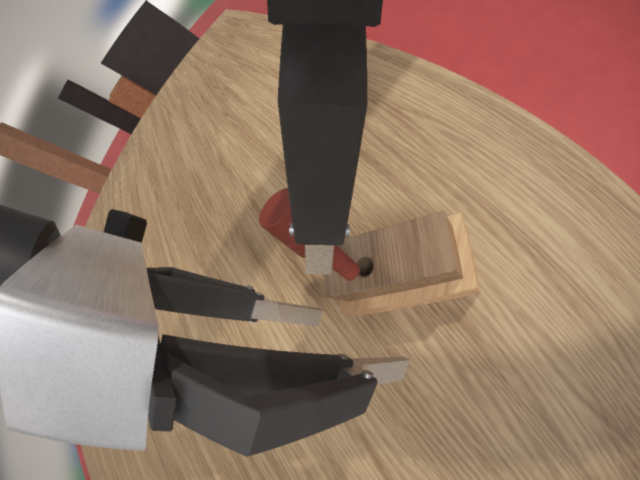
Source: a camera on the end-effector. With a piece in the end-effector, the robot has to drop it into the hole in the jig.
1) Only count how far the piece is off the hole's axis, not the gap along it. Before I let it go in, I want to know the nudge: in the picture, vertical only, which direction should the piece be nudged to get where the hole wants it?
Up
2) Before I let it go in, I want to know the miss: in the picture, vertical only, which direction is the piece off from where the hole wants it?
Down
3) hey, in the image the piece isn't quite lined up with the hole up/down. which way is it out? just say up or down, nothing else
down
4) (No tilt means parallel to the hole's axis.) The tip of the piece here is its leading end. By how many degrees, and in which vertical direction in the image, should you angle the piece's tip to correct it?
13.7° up
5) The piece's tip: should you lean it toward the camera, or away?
away
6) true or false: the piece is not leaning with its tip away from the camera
true
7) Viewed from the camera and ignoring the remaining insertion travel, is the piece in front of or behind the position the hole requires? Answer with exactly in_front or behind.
behind
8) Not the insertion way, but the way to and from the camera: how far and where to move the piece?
4 mm closer to the camera
